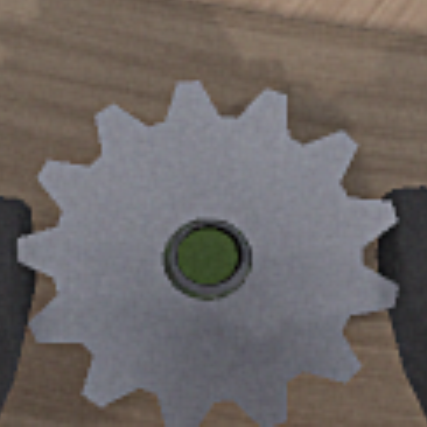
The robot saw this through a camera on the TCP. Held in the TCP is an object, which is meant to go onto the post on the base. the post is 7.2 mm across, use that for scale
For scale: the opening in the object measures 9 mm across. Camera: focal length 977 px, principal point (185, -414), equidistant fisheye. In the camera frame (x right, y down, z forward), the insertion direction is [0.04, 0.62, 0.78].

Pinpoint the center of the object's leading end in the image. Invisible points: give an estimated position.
(210, 257)
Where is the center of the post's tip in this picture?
(207, 256)
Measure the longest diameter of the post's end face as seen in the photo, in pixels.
60 px
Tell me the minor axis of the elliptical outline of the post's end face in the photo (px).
55 px
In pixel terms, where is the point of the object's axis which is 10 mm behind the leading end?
(208, 259)
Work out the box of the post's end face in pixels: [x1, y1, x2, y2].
[177, 228, 237, 283]
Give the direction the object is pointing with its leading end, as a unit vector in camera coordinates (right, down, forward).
[0.04, 0.62, 0.78]
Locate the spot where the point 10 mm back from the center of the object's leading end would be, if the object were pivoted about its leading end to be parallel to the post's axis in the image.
(208, 259)
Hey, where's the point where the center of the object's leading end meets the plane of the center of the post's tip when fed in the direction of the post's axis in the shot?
(211, 257)
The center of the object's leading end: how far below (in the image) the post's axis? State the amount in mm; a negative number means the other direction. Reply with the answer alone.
0.1
